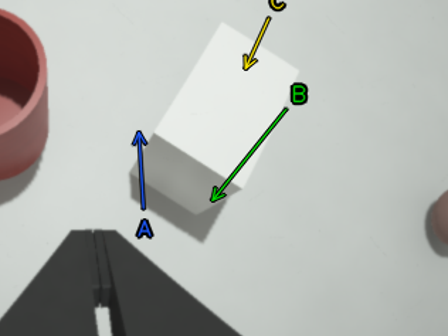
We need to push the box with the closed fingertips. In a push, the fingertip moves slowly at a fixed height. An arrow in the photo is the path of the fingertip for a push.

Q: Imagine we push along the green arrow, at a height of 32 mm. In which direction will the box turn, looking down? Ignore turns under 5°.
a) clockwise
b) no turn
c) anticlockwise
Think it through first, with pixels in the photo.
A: The push goes from (286, 109) to (212, 200).
In the photo, it goes mostly down.
The center of mass is at (210, 125). Projected to the push's height, it's at (207, 129).
The push's line passes right of the center of mass.
Pushing down, right of the center of mass, turns it clockwise.
Answer: a
